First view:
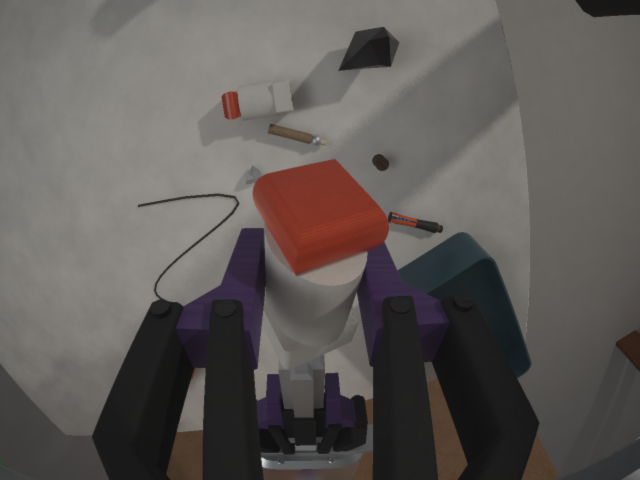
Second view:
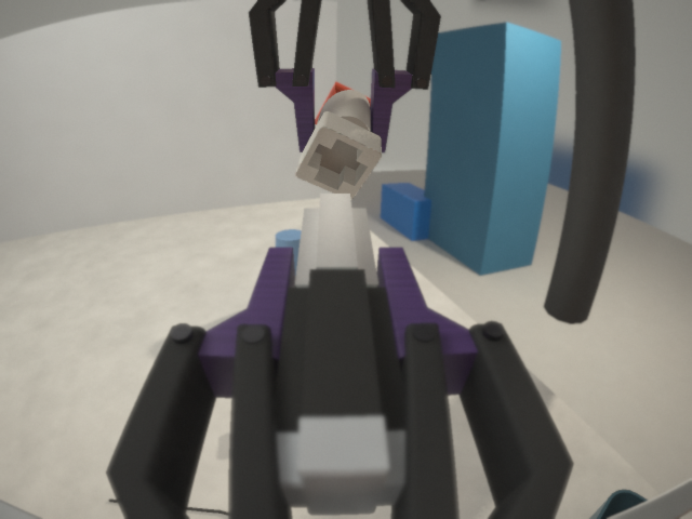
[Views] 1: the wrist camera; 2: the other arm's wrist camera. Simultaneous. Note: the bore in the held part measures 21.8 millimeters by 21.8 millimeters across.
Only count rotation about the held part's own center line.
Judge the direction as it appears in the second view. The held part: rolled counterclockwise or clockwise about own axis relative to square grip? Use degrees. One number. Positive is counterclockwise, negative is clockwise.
-26
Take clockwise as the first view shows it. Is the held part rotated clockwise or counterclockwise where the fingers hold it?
counterclockwise
